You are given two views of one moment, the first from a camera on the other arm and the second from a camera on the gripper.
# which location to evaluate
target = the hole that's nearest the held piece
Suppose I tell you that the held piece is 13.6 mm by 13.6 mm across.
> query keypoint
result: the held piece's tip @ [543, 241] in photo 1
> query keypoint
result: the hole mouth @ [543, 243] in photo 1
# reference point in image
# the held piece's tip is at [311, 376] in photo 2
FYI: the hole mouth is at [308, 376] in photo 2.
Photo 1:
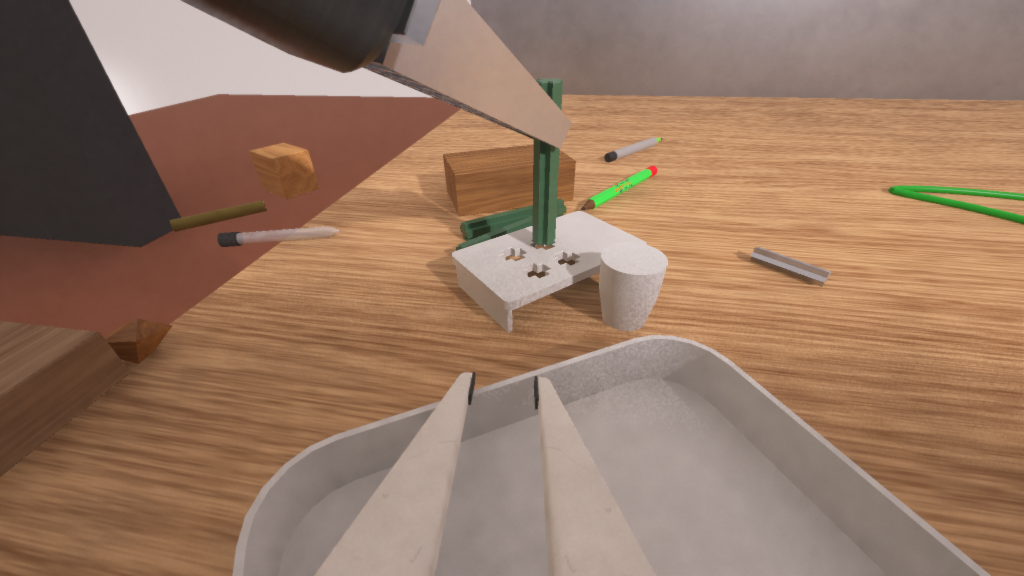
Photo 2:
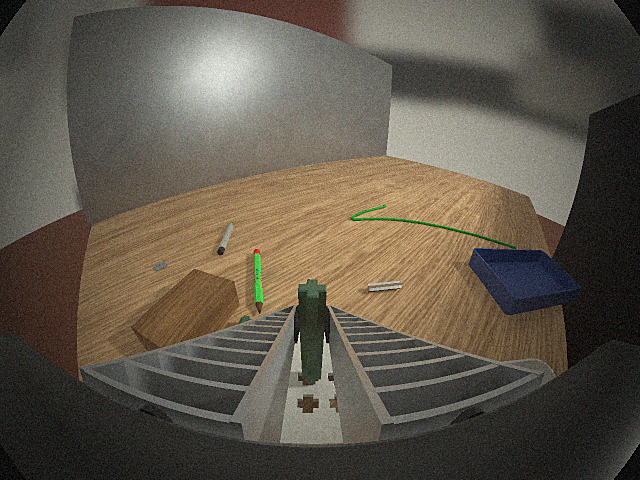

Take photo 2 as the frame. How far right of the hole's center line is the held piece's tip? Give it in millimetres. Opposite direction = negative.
2.7
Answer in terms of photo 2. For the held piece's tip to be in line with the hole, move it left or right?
Left
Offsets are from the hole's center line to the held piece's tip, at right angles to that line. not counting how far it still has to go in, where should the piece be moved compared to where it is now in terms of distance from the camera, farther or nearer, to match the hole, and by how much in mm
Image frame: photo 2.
farther, 1.7 mm
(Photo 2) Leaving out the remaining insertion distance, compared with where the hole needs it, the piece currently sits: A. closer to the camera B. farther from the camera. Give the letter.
A
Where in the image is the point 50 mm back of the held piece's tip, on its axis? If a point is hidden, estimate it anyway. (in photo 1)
[546, 160]
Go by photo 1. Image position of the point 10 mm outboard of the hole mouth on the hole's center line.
[543, 229]
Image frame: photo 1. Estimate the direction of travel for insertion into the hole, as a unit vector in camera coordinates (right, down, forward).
[0.02, 0.82, 0.57]
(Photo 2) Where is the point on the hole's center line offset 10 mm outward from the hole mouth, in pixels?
[307, 370]
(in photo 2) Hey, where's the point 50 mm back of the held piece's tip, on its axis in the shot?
[311, 338]
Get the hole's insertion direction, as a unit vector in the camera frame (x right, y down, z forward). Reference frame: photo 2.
[-0.03, 0.88, 0.48]
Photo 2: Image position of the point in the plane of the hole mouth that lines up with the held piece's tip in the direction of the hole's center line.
[311, 378]
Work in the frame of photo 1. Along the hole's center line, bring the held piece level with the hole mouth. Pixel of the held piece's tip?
[543, 245]
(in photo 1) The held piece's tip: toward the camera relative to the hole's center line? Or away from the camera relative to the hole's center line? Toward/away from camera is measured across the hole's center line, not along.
Toward
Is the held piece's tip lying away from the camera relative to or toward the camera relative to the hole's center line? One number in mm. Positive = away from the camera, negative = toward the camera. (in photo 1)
-3.2
